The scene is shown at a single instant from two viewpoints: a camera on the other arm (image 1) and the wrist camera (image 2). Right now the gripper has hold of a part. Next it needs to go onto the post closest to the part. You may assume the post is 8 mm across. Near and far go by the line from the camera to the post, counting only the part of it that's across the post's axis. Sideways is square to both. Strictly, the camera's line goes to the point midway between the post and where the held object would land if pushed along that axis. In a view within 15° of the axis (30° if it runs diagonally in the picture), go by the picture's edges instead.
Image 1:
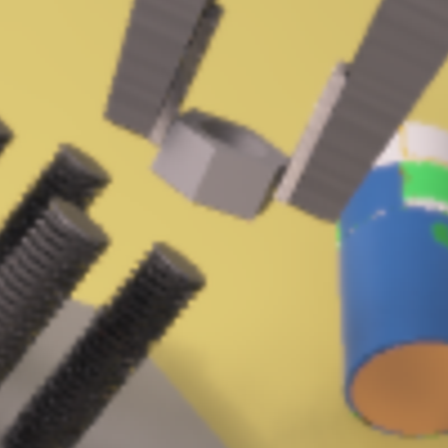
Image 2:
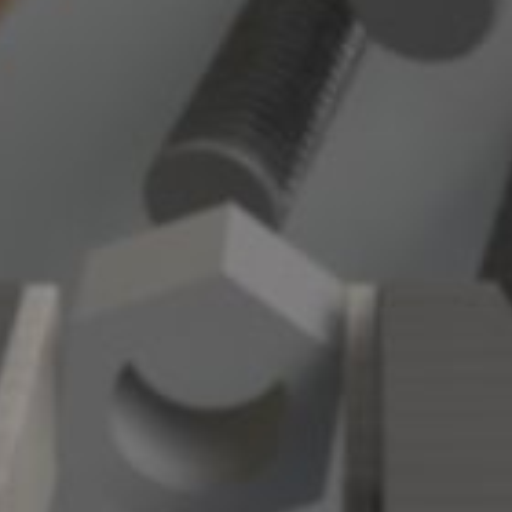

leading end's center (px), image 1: (209, 190)
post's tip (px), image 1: (181, 261)
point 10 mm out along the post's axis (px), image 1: (236, 193)
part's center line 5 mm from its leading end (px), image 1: (227, 151)
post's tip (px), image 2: (210, 208)
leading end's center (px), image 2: (209, 333)
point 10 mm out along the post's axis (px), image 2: (147, 326)
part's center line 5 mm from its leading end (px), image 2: (202, 390)
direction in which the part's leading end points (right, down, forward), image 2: [0.00, -0.26, 0.97]
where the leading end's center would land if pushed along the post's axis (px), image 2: (256, 236)
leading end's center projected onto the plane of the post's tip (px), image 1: (165, 245)

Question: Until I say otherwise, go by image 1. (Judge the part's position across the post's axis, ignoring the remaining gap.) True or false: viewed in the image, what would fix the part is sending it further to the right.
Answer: True

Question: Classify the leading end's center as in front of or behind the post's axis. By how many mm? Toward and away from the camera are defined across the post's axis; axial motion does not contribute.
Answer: behind, 1 mm

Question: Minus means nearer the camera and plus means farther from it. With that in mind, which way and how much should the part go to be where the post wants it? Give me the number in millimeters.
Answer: -1 mm

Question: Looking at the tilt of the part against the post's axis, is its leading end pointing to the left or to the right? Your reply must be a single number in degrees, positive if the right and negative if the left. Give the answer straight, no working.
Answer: 13

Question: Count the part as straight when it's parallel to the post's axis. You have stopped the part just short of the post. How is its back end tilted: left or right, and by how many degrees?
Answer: Left, 13°

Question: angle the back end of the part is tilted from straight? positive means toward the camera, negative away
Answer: +8°

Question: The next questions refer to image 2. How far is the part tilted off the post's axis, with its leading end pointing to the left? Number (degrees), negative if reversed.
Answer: 10

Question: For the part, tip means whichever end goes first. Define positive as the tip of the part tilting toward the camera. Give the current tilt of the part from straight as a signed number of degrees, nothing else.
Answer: -12
